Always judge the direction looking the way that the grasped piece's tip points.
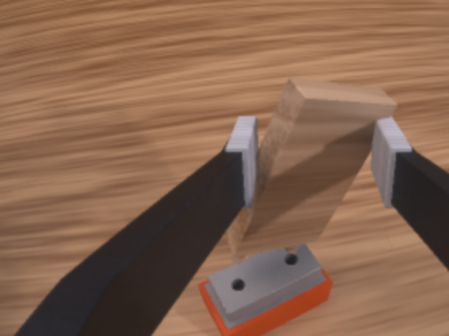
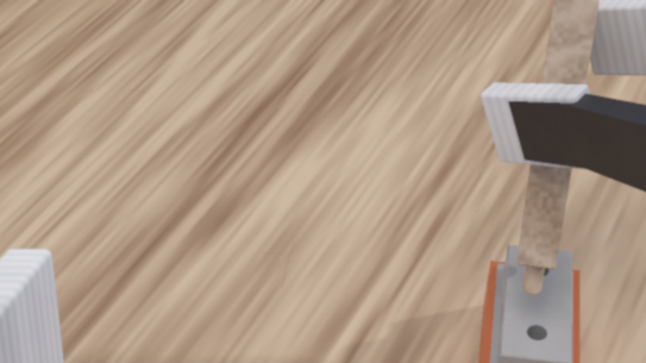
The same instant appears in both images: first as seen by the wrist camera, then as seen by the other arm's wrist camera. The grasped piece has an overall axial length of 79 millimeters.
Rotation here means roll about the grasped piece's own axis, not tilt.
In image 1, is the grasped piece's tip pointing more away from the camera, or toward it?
away

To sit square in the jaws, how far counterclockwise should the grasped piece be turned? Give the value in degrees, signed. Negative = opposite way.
-31
